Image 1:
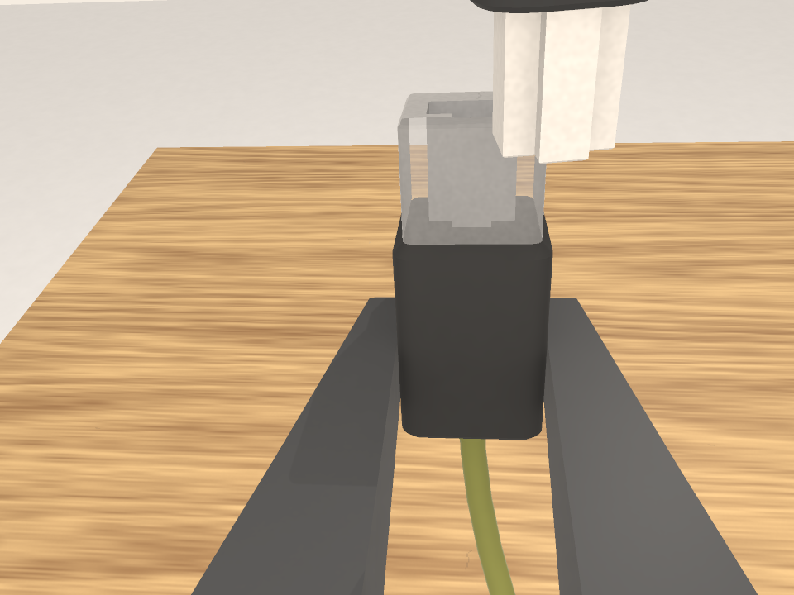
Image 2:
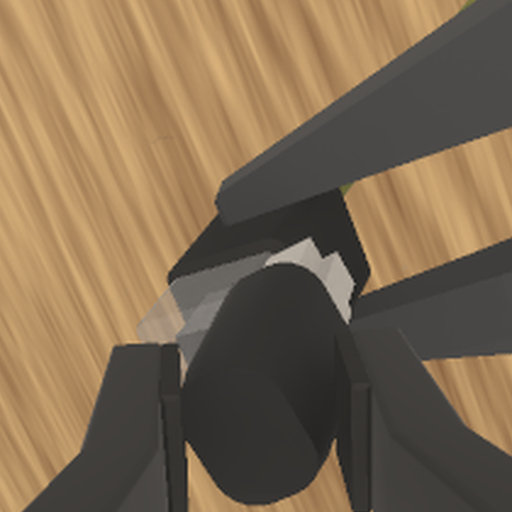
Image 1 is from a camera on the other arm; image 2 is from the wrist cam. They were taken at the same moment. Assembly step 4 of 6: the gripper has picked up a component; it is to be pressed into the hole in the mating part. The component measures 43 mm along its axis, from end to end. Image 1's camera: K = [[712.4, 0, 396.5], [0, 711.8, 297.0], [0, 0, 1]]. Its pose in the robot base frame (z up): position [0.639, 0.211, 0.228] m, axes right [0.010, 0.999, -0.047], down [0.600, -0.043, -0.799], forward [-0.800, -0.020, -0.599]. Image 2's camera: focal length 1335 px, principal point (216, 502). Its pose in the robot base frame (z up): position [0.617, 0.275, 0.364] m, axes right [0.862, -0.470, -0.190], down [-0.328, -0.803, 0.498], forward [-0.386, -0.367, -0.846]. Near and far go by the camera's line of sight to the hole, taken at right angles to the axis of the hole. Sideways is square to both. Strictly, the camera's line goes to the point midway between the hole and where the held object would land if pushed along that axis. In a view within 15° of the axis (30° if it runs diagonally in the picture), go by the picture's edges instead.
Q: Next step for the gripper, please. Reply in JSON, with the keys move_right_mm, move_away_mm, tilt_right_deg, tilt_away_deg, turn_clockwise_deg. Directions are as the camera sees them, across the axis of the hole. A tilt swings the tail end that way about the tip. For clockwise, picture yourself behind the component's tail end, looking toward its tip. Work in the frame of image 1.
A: {"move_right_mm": -9.4, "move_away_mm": 19.1, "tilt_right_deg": 0, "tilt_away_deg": 6, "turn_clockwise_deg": 8}
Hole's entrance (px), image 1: (472, 106)
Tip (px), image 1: (551, 142)
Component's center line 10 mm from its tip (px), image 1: (556, 47)
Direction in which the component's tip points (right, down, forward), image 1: [0.07, 0.82, 0.57]
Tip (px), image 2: (310, 284)
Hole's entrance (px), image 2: (211, 367)
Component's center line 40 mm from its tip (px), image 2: (252, 425)
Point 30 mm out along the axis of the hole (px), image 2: (137, 476)
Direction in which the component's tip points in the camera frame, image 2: [0.22, -0.53, 0.82]
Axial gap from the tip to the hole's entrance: 1 mm
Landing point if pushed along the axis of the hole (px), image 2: (311, 281)
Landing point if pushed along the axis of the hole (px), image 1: (550, 148)

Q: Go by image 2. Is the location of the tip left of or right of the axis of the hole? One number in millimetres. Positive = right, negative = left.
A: 5

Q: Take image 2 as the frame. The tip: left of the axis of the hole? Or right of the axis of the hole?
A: Right

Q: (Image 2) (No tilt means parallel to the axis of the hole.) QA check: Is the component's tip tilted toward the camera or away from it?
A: The tip is tilted 4° away from the camera.
